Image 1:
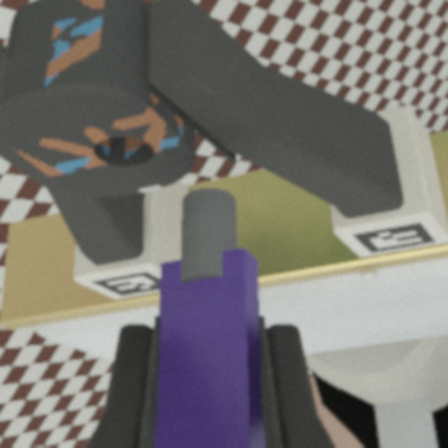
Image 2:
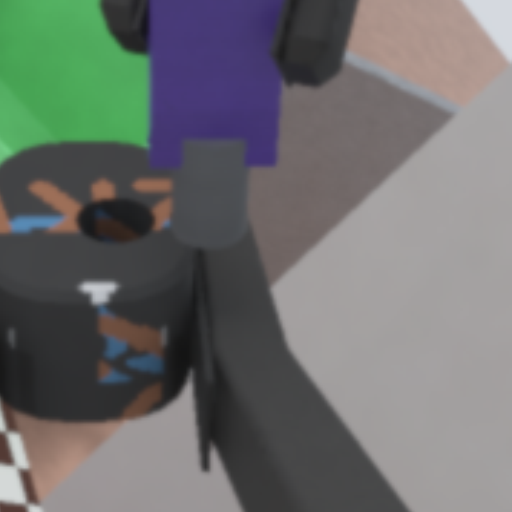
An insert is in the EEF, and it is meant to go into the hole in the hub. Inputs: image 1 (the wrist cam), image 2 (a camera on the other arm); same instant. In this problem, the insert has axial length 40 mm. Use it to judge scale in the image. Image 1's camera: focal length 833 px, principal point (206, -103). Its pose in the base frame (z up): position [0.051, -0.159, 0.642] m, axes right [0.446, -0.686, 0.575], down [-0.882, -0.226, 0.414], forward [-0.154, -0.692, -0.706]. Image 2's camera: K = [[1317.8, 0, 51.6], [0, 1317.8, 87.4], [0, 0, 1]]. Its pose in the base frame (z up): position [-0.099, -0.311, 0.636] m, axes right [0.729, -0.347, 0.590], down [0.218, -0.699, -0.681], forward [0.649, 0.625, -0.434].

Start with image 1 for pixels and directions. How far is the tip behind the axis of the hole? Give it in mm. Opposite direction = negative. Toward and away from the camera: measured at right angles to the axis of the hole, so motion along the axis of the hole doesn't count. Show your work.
Image 1: tip at (208, 199), hole at (124, 151)
Image 2: tip at (208, 227), hole at (115, 219)
Let g be the gap along the axis, d the offset away from image 1's camera, and s the offset to the right in image 1
s ≈ 11.7 mm
In image 1 it looks 5.6 mm out along the axis: 0.89 g + 0.46 d - 0.03 s = 5.6
In image 2 it looks -0.8 mm out along the axis: 0.83 g - 0.51 d - 0.25 s = -0.8
Solving: g = 4.8 mm, d = 3.6 mm
So: +3.6

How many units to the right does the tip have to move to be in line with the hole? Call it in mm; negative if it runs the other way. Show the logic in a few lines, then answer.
Tip at (208, 199), hole at (124, 151)
Gap along the axis ≈ 4.7 mm
Pushed straight in, it lands at (208, 166)
Its miss has a component of 85.1 px to the right
Scale that way ≈ 7.29 px/mm
Offset = 85.1 / 7.29 = 11.7 mm
So: -11.7

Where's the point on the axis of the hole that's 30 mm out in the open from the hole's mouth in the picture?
(105, 404)

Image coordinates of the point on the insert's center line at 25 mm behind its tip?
(209, 411)

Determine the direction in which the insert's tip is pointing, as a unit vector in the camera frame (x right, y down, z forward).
[0.00, -0.71, 0.70]

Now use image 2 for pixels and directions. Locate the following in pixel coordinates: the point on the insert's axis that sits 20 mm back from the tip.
(214, 42)

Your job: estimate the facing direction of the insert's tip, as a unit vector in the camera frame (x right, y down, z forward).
[0.03, 0.88, 0.48]

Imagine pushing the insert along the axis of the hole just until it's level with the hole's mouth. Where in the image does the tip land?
(206, 268)

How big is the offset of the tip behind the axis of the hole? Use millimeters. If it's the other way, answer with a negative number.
-8.0

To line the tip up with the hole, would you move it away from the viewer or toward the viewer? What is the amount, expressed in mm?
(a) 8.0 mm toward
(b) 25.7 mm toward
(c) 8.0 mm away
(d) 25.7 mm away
c
